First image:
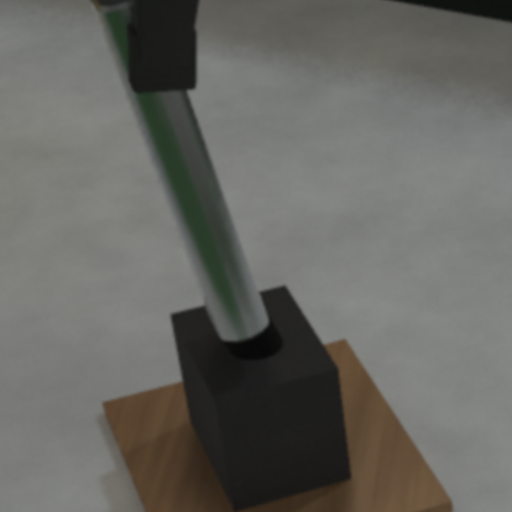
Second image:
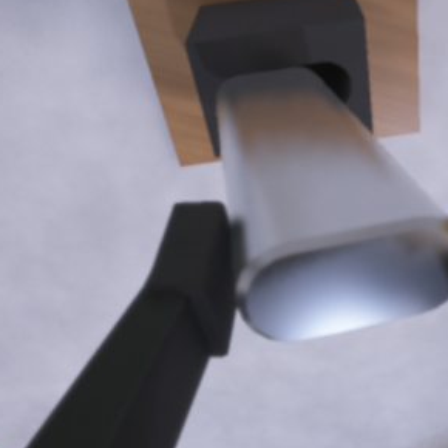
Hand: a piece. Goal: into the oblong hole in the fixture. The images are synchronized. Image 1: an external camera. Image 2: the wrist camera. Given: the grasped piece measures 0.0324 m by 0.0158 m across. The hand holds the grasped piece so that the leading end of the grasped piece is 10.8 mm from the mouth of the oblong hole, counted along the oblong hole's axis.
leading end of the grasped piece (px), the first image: (239, 320)
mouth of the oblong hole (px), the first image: (249, 332)
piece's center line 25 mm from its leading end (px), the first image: (213, 250)
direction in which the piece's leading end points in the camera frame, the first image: [0.24, 0.82, 0.52]
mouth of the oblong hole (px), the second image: (300, 91)
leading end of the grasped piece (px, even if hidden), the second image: (269, 96)
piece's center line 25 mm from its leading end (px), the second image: (280, 118)
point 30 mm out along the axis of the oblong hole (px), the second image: (304, 133)
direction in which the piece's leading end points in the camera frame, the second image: [-0.20, -0.43, 0.88]
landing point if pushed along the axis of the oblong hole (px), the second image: (269, 83)
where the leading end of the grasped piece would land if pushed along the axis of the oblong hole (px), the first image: (244, 349)

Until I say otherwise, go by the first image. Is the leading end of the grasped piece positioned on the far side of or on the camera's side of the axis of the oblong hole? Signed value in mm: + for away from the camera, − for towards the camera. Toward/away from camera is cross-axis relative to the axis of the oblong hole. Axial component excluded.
-9.7

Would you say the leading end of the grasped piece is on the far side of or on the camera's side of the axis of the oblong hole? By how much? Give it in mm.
9.7 mm to the camera's side

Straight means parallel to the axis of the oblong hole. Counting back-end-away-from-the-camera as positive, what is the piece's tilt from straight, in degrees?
6 degrees

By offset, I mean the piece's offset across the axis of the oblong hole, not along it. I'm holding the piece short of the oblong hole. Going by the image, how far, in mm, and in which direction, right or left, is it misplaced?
2.4 mm, left

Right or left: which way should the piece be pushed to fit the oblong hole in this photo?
It should be pushed to the right.

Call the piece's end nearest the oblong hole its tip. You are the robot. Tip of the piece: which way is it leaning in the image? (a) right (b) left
a

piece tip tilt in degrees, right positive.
10

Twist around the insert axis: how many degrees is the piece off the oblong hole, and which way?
2°, clockwise

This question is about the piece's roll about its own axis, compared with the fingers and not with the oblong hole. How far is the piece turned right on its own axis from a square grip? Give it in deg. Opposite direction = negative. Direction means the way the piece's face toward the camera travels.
+2

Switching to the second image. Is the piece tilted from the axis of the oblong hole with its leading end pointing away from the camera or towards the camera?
away

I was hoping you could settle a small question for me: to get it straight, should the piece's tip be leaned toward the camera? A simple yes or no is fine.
Yes

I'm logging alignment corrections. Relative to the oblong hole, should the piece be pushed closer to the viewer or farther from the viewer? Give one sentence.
It should be pushed farther from the viewer.

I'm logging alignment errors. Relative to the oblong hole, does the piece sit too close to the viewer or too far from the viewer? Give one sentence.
It sits too close to the viewer.
